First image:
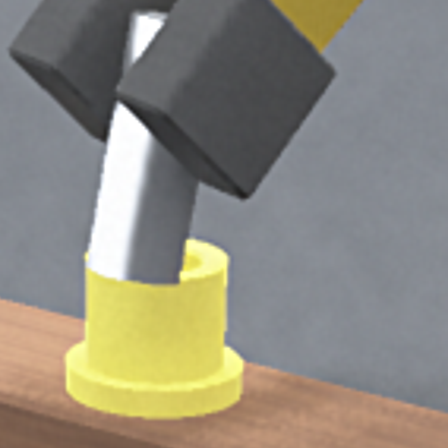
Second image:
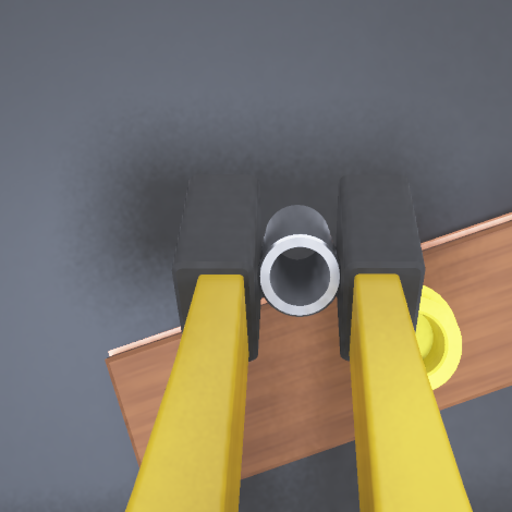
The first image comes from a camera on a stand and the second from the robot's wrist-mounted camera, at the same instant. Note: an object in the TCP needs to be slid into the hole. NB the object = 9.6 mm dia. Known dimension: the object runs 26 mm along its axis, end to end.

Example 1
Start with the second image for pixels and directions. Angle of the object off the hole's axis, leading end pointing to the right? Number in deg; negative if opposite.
-1

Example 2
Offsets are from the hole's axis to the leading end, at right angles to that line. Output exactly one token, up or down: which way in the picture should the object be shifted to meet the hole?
down

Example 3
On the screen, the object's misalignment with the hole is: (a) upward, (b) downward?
(a) upward

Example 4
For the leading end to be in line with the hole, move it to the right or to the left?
Right

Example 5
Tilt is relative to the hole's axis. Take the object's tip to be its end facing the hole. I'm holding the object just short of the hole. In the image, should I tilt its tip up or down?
Down

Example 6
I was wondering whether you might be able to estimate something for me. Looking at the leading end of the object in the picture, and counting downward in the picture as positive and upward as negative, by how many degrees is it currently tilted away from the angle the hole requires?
-12°

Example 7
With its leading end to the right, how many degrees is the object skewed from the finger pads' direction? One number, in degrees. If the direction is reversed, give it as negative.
-1

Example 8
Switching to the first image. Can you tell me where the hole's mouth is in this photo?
(157, 258)

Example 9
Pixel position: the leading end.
(133, 273)

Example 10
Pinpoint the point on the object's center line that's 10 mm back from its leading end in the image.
(151, 176)

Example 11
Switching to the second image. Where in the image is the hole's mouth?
(414, 344)

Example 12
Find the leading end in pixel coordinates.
(297, 236)

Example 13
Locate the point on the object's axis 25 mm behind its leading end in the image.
(299, 274)

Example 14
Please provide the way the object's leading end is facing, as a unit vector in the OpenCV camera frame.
[-0.04, -0.15, 0.99]

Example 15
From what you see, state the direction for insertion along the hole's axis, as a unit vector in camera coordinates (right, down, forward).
[-0.02, 0.06, 1.00]

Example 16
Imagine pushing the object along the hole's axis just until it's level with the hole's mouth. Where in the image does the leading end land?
(297, 238)

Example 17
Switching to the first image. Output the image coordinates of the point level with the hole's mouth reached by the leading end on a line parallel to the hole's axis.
(132, 329)

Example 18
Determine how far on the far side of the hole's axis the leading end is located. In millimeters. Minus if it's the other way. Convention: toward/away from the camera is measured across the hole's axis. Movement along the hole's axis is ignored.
-24.6

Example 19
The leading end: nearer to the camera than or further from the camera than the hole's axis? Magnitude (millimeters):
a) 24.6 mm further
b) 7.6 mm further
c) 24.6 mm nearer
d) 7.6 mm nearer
c
